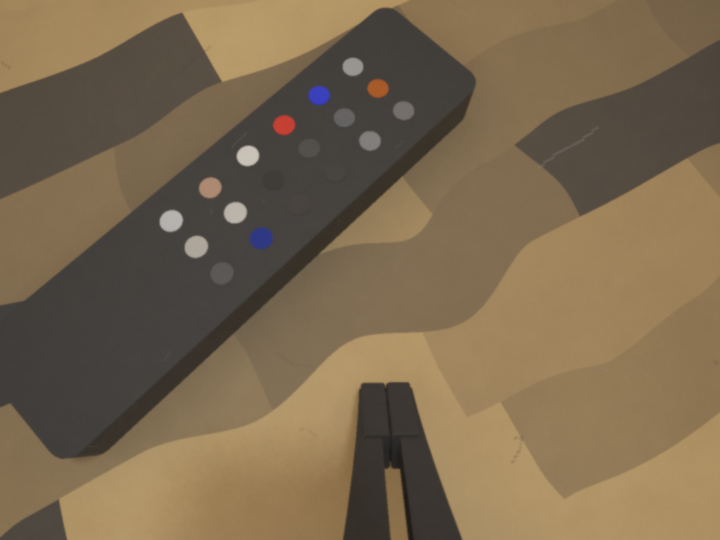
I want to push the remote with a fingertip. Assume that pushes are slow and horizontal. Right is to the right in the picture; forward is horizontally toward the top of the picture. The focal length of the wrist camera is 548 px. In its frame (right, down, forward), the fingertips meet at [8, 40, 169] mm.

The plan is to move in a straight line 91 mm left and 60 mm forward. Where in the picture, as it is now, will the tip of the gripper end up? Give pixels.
[111, 215]

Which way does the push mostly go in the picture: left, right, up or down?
left

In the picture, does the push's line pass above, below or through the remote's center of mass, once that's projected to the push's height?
Below it

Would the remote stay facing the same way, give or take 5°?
No

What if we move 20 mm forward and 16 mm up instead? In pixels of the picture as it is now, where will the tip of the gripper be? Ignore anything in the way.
[387, 325]

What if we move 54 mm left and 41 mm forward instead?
[220, 270]
